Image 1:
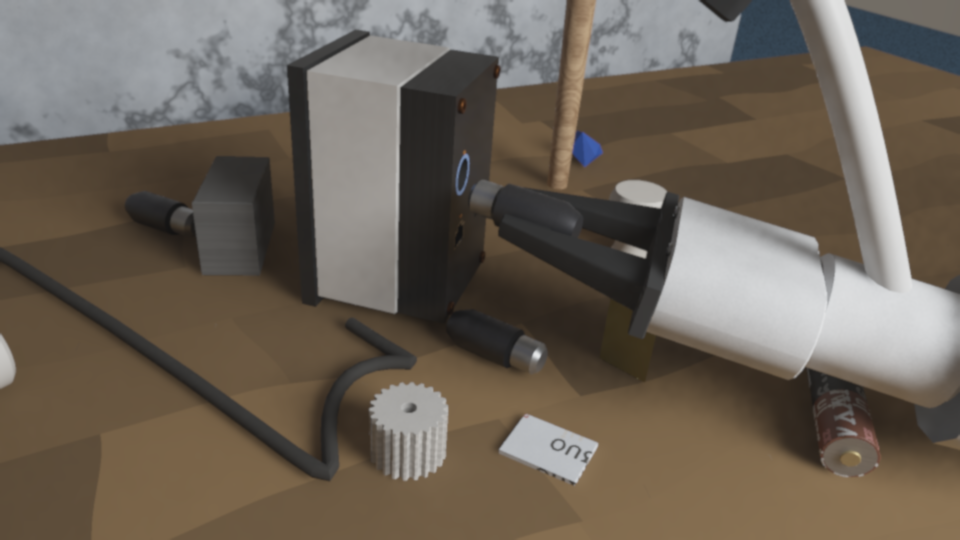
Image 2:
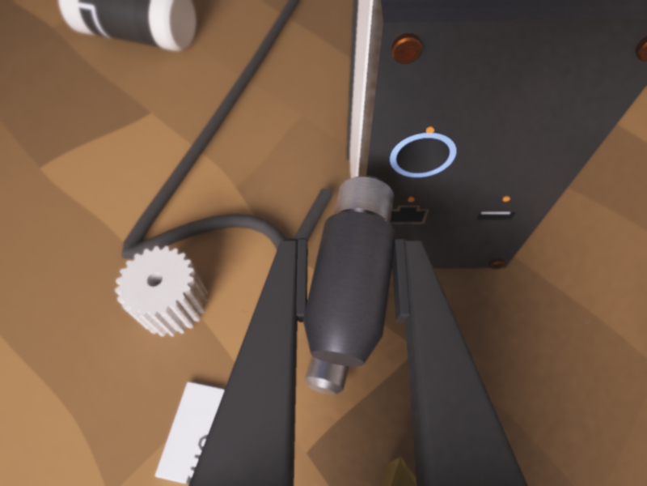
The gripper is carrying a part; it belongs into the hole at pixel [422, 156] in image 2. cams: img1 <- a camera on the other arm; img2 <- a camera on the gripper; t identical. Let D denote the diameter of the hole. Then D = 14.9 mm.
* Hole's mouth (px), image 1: (462, 174)
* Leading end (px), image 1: (473, 195)
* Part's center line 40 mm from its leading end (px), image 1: (561, 224)
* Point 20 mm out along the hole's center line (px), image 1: (506, 183)
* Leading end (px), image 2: (367, 187)
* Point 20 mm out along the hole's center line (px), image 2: (431, 215)
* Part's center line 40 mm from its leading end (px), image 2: (342, 329)
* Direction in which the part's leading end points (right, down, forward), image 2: [0.19, -0.87, 0.45]
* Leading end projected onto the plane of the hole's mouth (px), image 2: (365, 158)
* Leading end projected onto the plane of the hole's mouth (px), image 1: (450, 190)
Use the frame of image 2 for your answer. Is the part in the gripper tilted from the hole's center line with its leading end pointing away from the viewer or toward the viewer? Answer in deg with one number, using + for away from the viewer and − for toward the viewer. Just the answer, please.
0
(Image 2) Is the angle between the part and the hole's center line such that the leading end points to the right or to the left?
Right
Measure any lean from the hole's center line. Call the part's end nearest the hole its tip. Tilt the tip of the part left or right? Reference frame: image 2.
Left
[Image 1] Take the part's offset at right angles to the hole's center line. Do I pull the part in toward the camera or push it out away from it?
Push it out away from the camera, 14.0 mm.
